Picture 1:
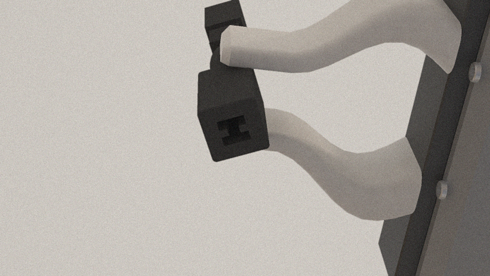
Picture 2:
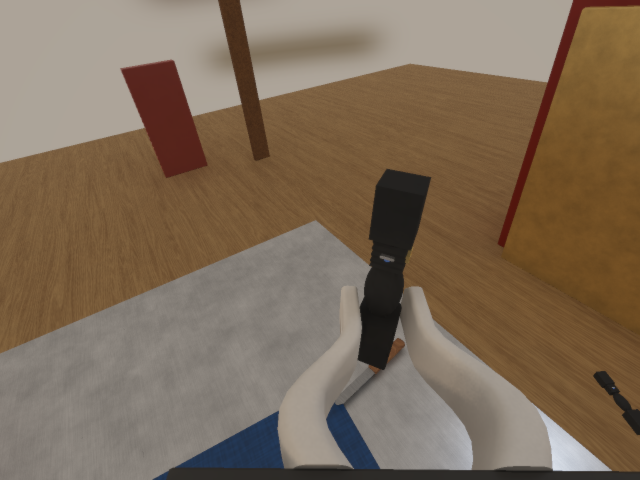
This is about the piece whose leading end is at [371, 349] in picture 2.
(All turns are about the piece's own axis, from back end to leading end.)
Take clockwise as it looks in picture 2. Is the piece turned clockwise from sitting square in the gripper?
yes
